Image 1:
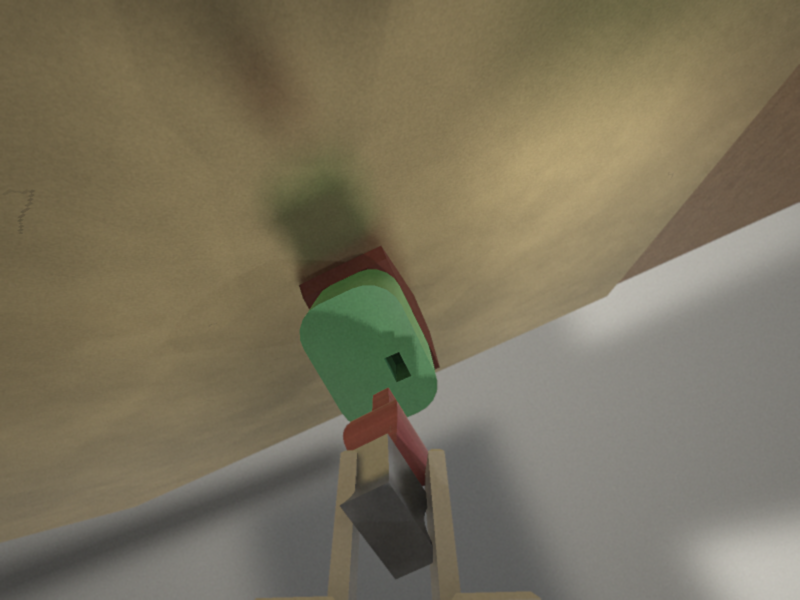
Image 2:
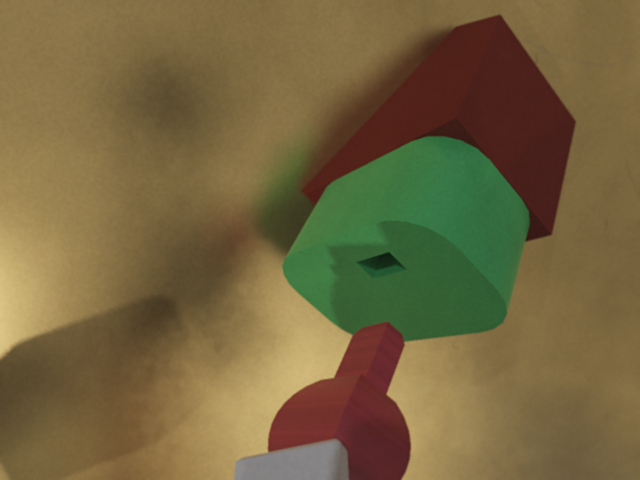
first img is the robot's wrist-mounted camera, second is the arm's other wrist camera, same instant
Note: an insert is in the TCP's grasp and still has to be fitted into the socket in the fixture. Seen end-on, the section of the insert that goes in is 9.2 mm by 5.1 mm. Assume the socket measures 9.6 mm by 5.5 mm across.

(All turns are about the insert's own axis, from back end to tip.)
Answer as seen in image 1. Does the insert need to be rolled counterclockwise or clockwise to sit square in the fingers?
Clockwise
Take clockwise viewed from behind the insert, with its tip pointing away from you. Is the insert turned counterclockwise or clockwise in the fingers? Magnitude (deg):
Counterclockwise, 28 degrees
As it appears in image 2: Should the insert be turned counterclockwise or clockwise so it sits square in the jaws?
Clockwise
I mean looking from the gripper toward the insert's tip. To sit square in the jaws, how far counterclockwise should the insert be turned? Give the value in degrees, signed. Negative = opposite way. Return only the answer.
-28
